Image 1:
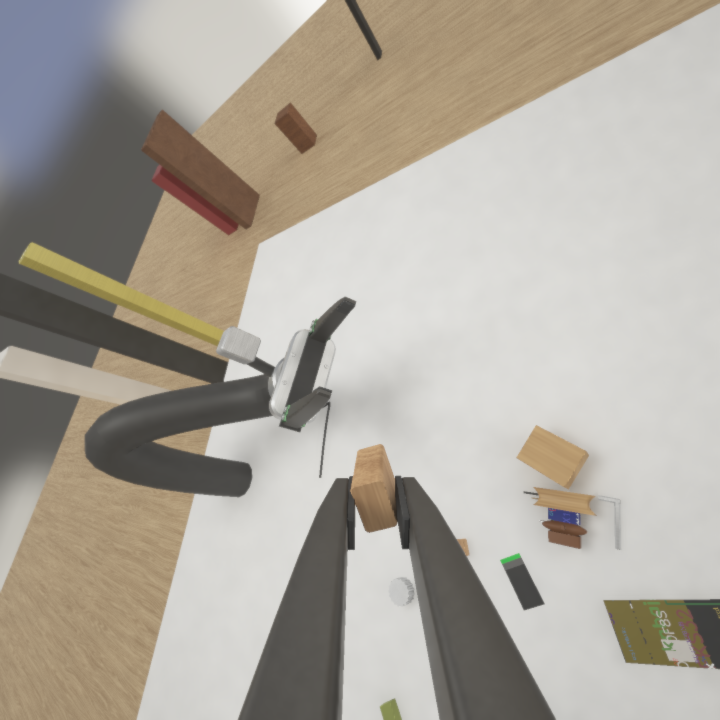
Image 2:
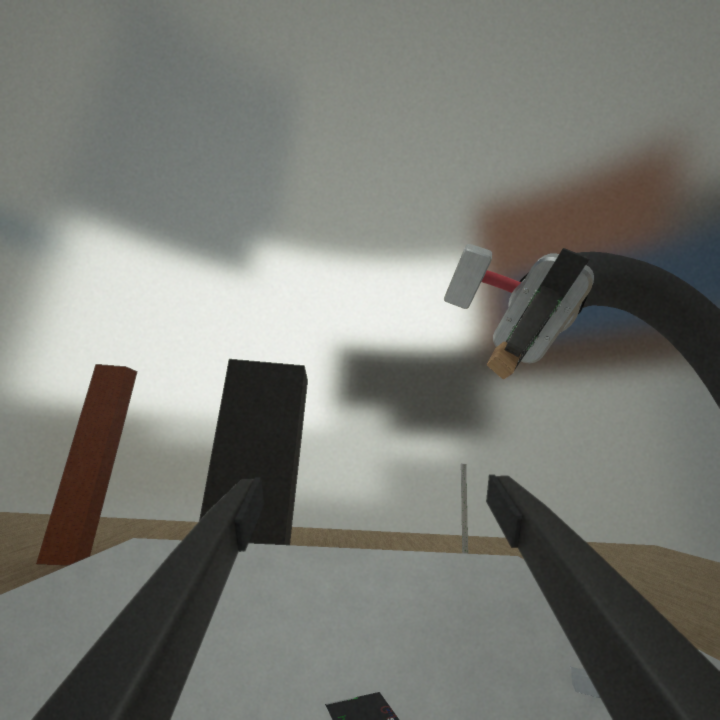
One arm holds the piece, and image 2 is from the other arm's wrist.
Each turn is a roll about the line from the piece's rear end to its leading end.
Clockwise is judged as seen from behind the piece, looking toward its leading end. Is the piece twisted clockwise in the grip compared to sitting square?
no
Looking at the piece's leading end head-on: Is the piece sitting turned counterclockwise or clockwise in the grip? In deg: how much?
clockwise, 18°
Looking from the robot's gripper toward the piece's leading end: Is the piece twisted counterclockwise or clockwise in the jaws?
counterclockwise
